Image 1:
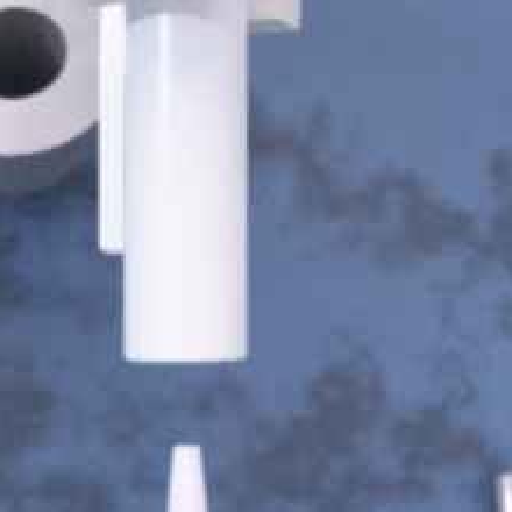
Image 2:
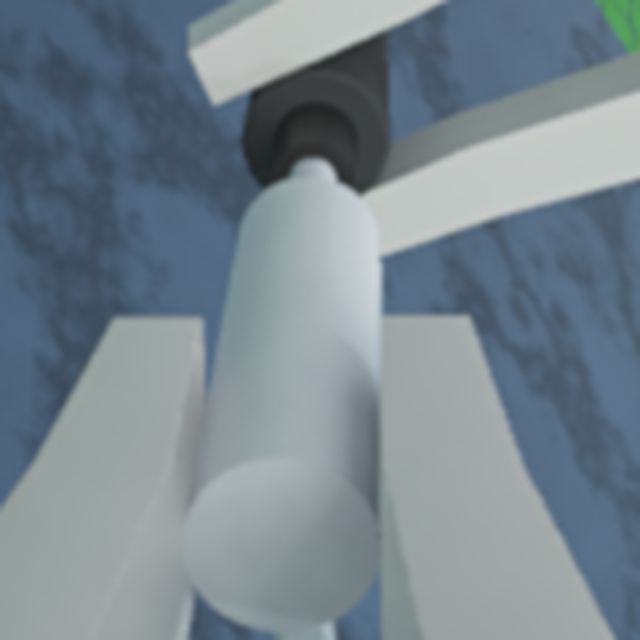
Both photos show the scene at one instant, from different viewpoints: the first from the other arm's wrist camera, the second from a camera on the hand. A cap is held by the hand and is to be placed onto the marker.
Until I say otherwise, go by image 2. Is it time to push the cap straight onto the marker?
Yes. It's lined up and straight, so guide it straight on.
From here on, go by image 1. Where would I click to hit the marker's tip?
[186, 447]
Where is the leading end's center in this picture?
[185, 358]
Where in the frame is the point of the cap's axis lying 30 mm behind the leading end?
[185, 66]
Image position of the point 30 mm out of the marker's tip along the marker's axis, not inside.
[185, 154]
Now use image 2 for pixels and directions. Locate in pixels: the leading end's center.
[308, 242]
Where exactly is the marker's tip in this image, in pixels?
[309, 208]
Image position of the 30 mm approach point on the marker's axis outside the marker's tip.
[298, 335]
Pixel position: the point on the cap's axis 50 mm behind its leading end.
[284, 511]
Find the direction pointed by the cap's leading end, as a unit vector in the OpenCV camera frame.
[0.00, -0.39, 0.92]
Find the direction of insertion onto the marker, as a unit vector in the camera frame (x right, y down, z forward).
[-0.01, -0.39, 0.92]
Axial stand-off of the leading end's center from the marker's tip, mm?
9.1 mm
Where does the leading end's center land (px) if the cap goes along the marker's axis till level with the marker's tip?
[311, 208]
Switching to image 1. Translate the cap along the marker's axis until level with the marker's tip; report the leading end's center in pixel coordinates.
[186, 447]
